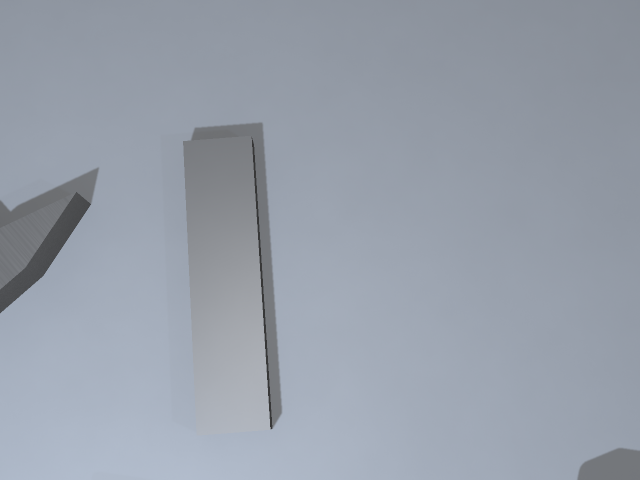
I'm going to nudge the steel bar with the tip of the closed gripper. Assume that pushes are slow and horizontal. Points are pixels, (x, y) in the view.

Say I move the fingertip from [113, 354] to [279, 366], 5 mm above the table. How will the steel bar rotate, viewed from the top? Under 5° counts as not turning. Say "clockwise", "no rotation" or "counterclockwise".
counterclockwise
